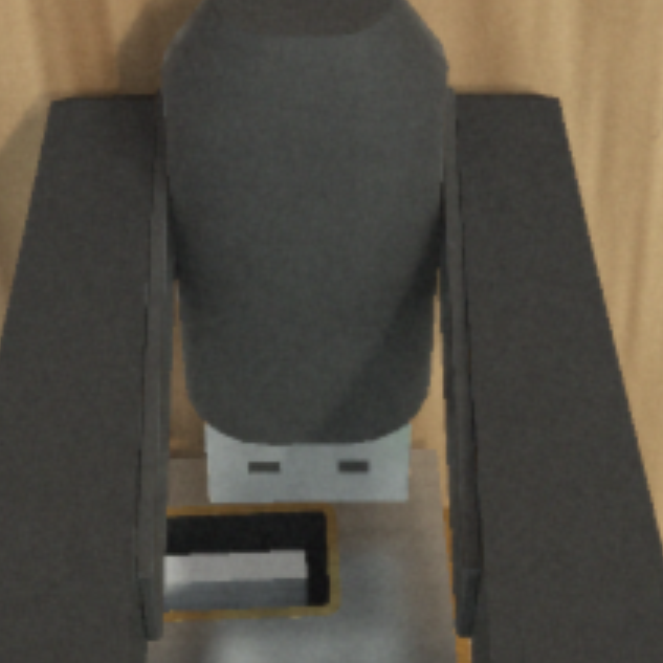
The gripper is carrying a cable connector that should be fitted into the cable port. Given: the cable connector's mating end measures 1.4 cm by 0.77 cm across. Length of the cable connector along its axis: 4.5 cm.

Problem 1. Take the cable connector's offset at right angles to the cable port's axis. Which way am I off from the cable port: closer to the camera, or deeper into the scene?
Deeper into the scene.
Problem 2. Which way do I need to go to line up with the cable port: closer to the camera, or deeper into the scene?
Closer to the camera.
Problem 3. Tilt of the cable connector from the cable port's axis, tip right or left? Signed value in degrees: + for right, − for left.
0
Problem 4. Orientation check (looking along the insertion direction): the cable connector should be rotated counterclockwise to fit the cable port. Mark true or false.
True
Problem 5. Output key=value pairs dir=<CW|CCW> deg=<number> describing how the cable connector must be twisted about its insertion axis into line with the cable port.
dir=CCW deg=2
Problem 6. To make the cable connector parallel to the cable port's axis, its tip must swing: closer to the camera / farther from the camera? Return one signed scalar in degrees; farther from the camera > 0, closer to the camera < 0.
0
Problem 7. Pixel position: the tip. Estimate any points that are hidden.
[308, 458]
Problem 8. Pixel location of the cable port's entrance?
[229, 561]
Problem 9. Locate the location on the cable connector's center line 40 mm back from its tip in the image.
[304, 60]
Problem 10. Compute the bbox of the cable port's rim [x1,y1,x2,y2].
[129, 510, 330, 613]
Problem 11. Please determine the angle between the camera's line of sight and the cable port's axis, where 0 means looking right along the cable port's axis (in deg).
33°
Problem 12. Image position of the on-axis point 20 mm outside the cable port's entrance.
[220, 397]
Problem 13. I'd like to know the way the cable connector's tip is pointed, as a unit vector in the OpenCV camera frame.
[0.00, 0.69, 0.73]
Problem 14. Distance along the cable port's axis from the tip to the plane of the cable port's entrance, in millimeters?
9 mm
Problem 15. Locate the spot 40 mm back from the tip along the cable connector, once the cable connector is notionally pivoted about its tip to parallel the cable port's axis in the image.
[304, 60]
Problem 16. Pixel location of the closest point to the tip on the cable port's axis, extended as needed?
[225, 492]
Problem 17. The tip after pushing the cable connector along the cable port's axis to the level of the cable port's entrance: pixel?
[309, 528]
